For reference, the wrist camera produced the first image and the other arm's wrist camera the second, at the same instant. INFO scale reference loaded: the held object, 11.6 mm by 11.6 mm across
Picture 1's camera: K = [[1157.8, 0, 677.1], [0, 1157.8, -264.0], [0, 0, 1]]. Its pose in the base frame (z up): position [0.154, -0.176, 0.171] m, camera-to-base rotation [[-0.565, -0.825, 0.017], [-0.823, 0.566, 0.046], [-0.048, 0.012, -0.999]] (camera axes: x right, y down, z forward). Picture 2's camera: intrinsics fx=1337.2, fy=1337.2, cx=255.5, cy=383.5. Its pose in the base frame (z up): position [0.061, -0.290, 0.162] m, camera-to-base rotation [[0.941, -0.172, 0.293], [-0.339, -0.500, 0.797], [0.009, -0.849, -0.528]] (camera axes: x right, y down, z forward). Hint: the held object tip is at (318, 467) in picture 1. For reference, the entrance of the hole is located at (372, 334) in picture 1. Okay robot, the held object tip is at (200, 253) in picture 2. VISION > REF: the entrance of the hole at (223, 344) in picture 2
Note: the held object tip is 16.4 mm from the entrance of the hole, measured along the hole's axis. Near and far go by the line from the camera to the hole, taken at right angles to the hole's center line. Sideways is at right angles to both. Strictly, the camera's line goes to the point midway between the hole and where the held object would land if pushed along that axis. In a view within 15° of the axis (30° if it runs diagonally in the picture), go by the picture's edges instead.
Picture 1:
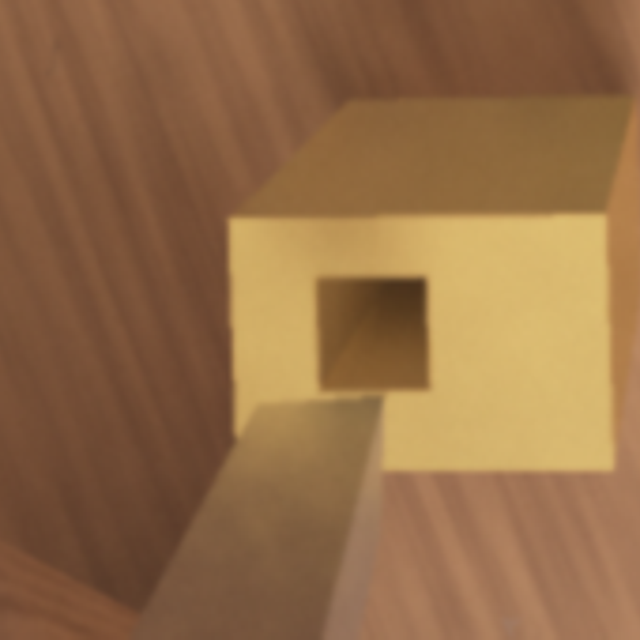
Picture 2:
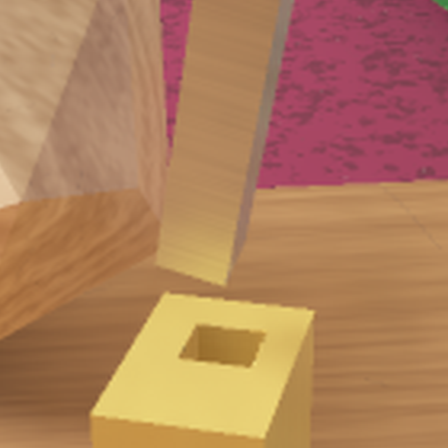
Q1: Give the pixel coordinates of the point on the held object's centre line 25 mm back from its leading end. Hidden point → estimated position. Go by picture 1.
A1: (268, 611)
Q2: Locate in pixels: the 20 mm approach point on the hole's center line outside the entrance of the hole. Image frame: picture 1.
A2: (302, 452)
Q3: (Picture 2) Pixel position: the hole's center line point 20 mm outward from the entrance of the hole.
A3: (223, 235)
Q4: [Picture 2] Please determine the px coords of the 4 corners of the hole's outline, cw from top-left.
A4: (198, 323), (266, 331), (250, 367), (178, 358)
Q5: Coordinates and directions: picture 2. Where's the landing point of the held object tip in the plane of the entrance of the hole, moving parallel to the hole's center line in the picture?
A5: (202, 342)
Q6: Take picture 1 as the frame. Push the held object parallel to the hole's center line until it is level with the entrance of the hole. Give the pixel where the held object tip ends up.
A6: (373, 368)
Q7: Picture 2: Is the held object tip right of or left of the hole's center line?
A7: Left
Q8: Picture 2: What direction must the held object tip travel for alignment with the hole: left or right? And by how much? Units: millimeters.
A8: Right, 4 mm
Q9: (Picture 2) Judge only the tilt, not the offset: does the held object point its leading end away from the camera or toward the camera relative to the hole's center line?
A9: Away
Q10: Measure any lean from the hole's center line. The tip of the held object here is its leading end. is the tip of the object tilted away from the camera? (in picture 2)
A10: yes
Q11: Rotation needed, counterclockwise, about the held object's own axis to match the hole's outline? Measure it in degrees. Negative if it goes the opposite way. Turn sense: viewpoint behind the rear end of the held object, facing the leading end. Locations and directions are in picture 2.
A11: +2
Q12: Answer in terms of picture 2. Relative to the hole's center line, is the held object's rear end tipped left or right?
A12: Right
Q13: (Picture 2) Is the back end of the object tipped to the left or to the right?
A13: right
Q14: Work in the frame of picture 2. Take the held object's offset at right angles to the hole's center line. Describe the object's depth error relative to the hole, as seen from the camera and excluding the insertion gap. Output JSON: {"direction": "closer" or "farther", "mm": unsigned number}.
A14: {"direction": "farther", "mm": 1}
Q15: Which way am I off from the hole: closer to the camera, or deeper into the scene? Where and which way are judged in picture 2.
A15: Deeper into the scene.
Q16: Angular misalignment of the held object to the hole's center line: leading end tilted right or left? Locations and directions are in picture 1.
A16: Left
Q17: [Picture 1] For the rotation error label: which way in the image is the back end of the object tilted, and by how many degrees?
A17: Right, 4°
